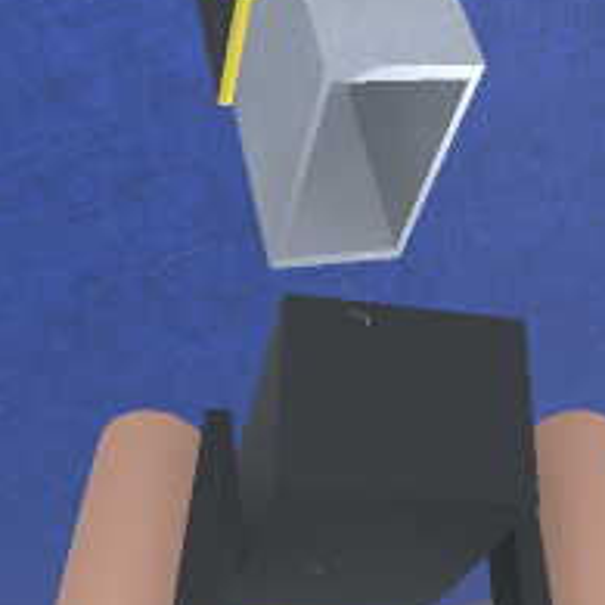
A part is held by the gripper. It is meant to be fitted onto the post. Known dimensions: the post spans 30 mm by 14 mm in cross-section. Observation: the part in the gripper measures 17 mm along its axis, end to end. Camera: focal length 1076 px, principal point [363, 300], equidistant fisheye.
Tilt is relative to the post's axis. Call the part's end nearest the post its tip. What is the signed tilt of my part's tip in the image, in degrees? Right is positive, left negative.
13°
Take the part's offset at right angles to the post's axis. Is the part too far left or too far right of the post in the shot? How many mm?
Left, 6.2 mm
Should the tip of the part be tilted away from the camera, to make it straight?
No
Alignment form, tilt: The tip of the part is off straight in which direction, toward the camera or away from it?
The tip is off straight by 5° away from the camera.
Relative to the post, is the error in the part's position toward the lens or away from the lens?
Away from the lens
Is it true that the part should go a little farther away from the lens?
No
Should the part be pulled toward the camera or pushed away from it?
pulled
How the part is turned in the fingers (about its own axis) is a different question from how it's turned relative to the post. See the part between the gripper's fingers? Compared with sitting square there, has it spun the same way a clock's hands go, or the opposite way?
It has spun the same way as a clock's hands, by 12°.
